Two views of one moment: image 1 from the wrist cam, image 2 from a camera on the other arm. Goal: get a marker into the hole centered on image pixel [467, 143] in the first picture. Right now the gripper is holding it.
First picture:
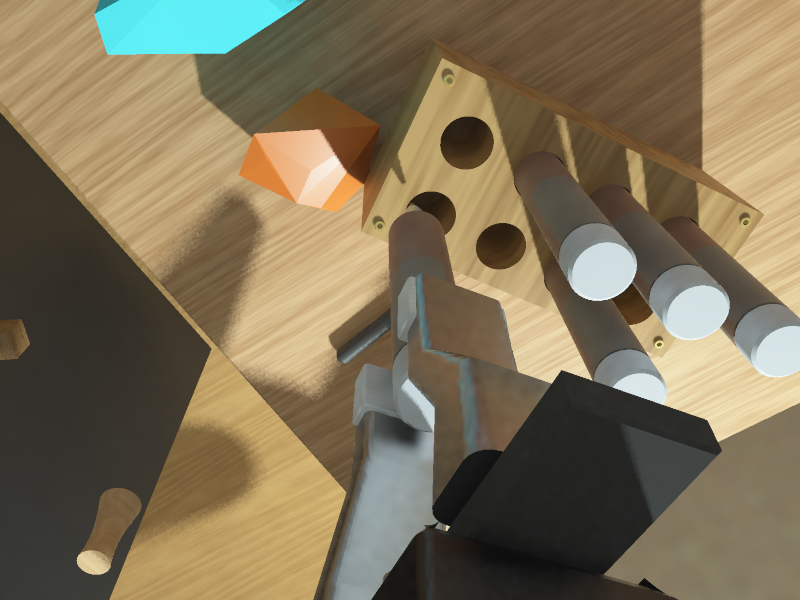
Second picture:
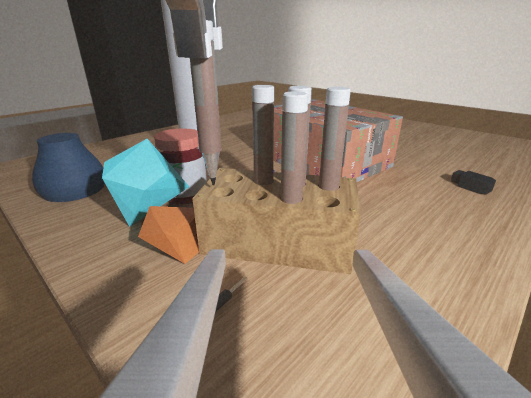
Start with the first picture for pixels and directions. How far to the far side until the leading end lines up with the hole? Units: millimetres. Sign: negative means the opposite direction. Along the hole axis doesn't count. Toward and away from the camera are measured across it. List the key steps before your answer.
The first picture: leading end at (412,205), hole at (467,143)
The second picture: leading end at (213,185), hole at (232,178)
Let g be the gap along the axis, d the offset away from the first picture's camera, and s the offset to the right in the first picture
s ≈ -25.1 mm
In the first picture it looks 12.1 mm out along the axis: 0.27 g + 0.95 d + 0.16 s = 12.1
In the second picture it looks -5.3 mm out along the axis: 0.92 g - 0.37 d + 0.15 s = -5.3
Solving: g = 4.6 mm, d = 15.6 mm
Answer: -15.6

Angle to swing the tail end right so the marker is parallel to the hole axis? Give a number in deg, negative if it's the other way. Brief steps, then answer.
Leading end at (412,205)
50 mm back along its center line: (418,257)
If it were straight, that would be at (418,257)
The difference has a component of 0.0 px left
At about 3.2 px/mm, that's 0.0 / 3.2 = 0.0 mm
Its tail end leans asin(0.0 / 50) = 0° that way
Answer: 0
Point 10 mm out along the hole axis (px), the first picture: (470,150)
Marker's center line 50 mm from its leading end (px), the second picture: (208,130)
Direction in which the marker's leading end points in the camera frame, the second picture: [0.00, 0.89, 0.47]
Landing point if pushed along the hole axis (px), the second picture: (214,189)
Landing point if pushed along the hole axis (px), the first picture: (411,200)

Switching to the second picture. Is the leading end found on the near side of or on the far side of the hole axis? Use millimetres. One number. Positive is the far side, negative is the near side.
-23.4
